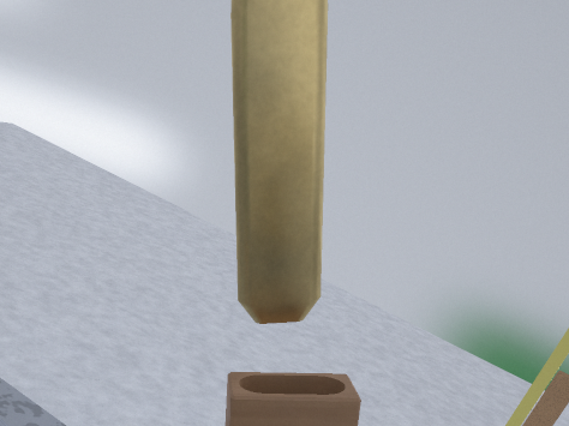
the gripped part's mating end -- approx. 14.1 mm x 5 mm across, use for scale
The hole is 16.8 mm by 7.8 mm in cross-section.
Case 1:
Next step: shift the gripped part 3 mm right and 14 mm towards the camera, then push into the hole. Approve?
Not yet. Tilt the gripped part's tail end 4.1° right, pivoting on its leading end. Then make that move, and slide it straight in.
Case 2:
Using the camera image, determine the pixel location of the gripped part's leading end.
(279, 320)
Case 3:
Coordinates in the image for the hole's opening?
(291, 384)
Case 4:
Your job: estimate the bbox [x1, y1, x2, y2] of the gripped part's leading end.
[254, 316, 303, 323]
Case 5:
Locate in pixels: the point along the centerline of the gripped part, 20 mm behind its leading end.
(279, 202)
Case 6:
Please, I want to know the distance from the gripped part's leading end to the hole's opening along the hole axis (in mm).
6
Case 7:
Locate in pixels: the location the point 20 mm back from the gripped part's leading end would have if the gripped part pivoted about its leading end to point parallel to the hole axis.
(288, 201)
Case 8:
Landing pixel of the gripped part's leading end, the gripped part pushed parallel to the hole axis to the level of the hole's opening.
(276, 354)
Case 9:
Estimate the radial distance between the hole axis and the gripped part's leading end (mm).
14
